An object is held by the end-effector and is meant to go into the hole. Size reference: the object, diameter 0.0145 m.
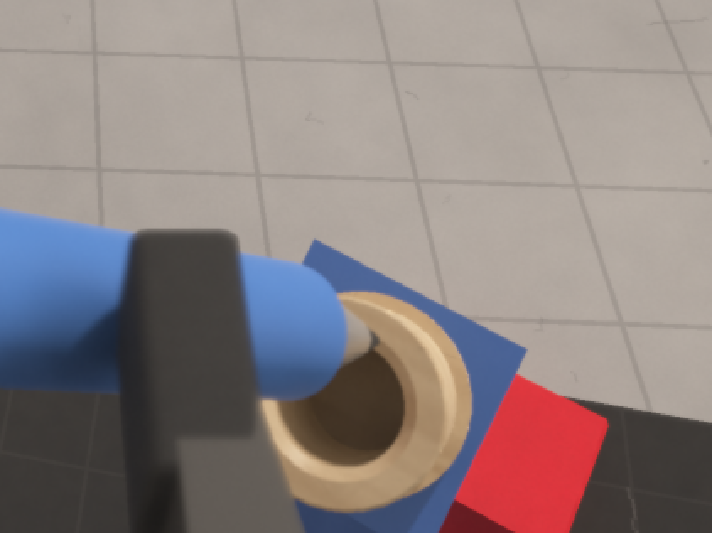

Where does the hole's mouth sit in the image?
[337, 402]
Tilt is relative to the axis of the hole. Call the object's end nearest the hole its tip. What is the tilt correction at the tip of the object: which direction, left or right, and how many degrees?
Left, 21°
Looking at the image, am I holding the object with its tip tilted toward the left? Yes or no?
No
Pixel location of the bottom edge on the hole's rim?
[342, 469]
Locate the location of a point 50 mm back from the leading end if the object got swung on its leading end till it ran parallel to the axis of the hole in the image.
[330, 334]
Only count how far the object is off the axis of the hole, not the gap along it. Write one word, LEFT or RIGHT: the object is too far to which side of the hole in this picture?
RIGHT
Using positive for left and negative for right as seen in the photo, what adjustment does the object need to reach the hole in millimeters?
+5 mm
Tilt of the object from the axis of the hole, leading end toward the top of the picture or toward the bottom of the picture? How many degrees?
down, 2°
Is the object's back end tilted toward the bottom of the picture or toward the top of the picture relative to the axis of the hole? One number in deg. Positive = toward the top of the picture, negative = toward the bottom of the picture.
2
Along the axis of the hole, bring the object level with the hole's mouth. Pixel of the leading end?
[378, 341]
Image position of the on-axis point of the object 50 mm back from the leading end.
[134, 313]
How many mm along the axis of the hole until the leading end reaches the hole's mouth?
Unclear from nearly end-on: probably 0 to 19 mm. A side view would help.
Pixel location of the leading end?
[374, 340]
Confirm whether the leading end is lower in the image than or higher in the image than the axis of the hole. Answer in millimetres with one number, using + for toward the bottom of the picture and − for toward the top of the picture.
-7
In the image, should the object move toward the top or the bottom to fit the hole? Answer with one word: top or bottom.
bottom
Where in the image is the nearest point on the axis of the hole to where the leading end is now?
[331, 403]
